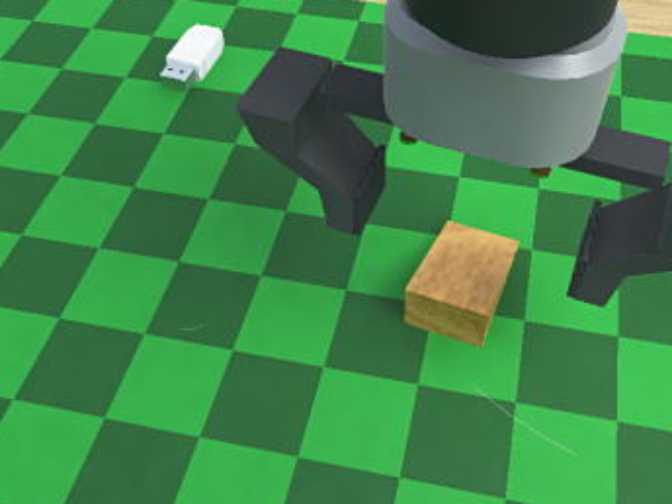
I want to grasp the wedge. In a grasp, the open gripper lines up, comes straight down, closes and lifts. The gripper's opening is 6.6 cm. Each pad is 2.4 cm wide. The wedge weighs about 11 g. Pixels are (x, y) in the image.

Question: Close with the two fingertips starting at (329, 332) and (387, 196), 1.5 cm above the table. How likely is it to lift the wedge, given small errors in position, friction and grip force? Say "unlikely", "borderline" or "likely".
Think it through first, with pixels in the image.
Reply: Way in: clear.
Between the pads: nothing. They close 0.9 cm to the side of it.
Answer: unlikely
